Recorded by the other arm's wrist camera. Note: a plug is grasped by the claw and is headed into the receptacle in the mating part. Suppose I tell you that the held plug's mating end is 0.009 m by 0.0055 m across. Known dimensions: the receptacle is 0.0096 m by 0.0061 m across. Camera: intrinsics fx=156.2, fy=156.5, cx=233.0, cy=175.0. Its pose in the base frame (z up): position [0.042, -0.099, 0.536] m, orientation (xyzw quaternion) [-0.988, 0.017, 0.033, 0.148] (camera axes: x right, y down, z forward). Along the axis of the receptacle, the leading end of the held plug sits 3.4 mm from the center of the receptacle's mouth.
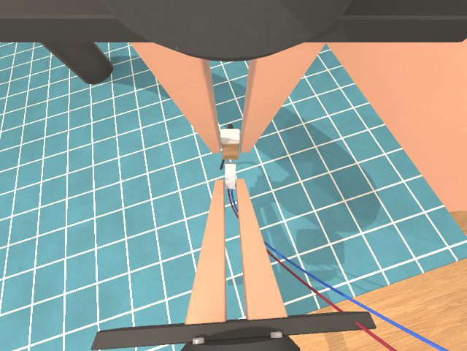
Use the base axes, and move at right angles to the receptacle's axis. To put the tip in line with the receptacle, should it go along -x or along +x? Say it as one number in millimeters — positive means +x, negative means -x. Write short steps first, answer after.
Move right ≈ 0.0 mm, along [1.00, -0.01, -0.08]
Move farther from the camera ≈ -3.4 mm, along [-0.08, 0.08, -0.99]
x: 0.0 × 1.0 + -3.4 × -0.08 = 0.3 mm
=> +0.3
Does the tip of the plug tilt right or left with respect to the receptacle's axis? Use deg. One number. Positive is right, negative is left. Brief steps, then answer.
Tip at [230, 162]
20 mm back along its center line: [230, 184]
If it were straight, that would be at [231, 186]
The difference has a component of 0.9 px left
At about 1.15 px/mm, that's 0.9 / 1.15 = 0.8 mm
Its rear end leans asin(0.8 / 20) = 2° that way, so its tip points right
=> +2
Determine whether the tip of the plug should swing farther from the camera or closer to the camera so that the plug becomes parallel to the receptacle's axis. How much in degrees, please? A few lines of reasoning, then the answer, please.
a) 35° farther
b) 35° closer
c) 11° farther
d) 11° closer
If it were straight, the plug would be seen about 73° from end-on
It's seen about 108° from end-on
Its rear end leans 108 - 73 = 35° farther from the camera, so its tip points closer to the camera
=> a
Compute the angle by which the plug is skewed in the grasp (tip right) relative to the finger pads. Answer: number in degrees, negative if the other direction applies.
+3
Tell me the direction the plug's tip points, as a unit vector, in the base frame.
[0.10, 0.77, 0.63]
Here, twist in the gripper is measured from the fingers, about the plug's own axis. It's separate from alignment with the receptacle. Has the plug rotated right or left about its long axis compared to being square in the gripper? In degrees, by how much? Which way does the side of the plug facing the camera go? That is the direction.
Hard to tell from this view: probably between 20° left and 25° right. I'd look again from closer, or from another side.
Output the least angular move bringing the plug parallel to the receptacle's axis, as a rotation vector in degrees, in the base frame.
[-35, 0, 5]
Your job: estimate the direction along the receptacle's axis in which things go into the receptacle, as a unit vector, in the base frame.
[0.01, 1.00, 0.08]
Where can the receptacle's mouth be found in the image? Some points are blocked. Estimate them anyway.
[230, 157]
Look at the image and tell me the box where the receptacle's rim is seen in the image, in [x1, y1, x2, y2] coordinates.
[224, 156, 236, 159]
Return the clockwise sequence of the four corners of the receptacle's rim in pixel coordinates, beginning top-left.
[224, 156], [236, 156], [236, 158], [225, 159]
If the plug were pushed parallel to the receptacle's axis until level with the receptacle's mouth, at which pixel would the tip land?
[230, 159]
